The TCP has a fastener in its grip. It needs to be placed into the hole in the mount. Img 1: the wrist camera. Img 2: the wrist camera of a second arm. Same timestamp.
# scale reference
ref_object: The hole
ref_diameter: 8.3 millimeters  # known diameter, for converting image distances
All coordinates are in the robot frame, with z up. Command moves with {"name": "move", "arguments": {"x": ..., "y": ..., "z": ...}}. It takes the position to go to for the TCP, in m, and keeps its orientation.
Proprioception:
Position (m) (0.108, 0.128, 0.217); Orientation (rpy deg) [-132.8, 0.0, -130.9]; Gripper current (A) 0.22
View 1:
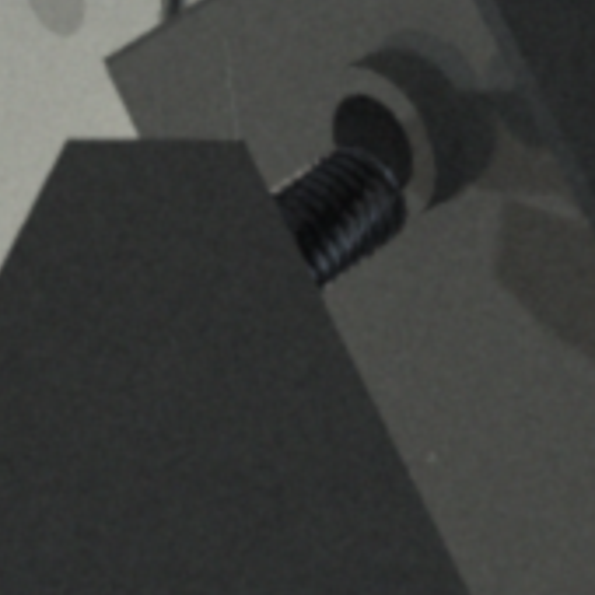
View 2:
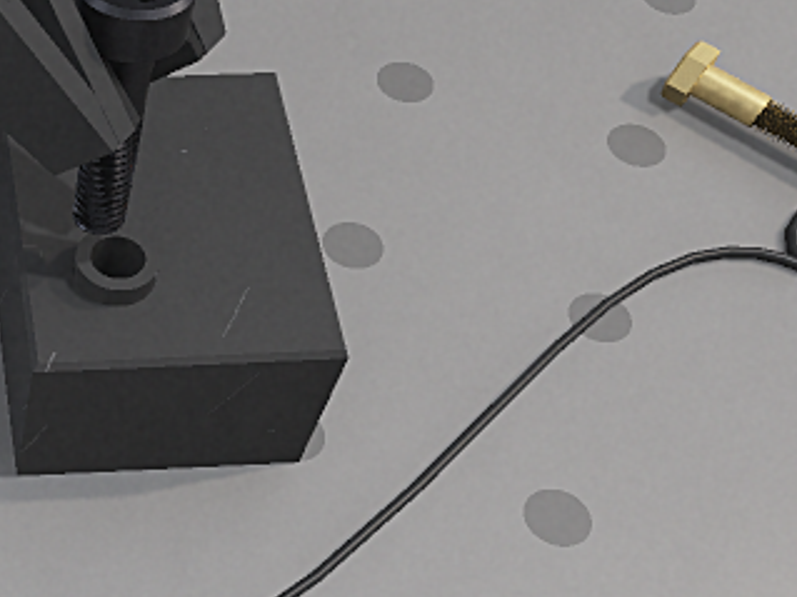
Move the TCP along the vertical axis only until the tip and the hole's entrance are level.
{"name": "move", "arguments": {"x": 0.108, "y": 0.128, "z": 0.212}}
